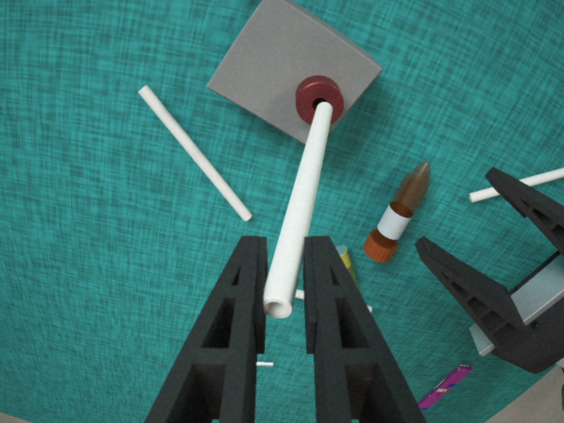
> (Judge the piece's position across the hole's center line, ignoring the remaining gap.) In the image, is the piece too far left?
No
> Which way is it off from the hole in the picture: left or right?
Right
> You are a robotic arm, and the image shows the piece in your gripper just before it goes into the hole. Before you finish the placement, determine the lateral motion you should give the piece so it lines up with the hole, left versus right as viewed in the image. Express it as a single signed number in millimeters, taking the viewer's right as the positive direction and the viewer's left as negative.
-1.4 mm
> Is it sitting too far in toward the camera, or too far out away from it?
Too far in toward the camera
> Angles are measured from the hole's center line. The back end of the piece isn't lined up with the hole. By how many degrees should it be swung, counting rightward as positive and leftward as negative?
+10°
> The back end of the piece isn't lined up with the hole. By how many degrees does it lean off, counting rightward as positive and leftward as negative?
-10°
